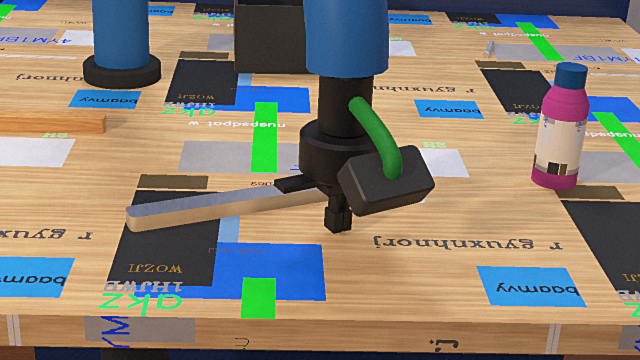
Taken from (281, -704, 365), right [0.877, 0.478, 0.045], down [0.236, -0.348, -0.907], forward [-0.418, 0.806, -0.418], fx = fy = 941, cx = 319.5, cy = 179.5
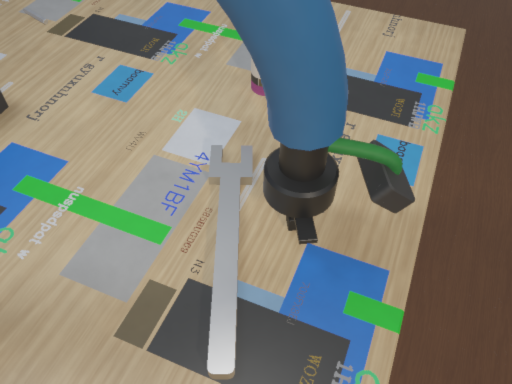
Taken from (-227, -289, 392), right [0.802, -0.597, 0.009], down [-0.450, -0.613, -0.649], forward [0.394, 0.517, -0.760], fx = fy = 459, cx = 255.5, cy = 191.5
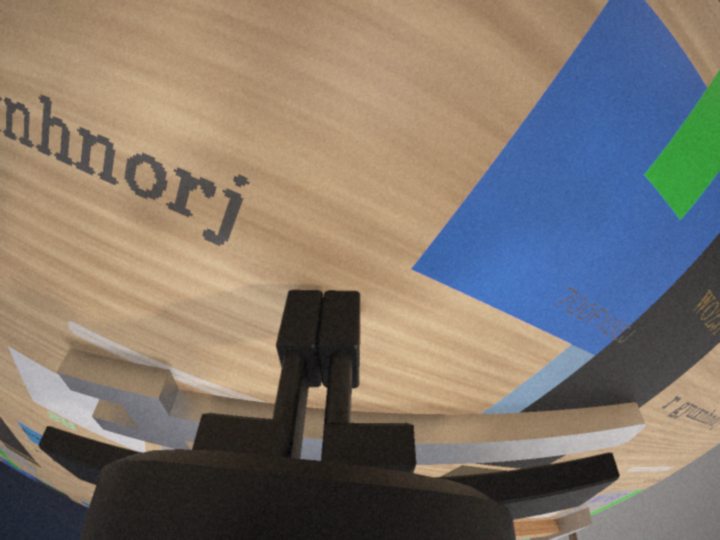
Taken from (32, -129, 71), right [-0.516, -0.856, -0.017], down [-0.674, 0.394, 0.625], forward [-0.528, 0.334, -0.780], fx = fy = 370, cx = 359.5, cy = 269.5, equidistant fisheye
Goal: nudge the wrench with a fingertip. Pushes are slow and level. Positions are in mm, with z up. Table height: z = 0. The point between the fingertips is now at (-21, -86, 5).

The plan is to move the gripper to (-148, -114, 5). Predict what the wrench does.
It slides, and turns clockwise by about 15° (seen from above).
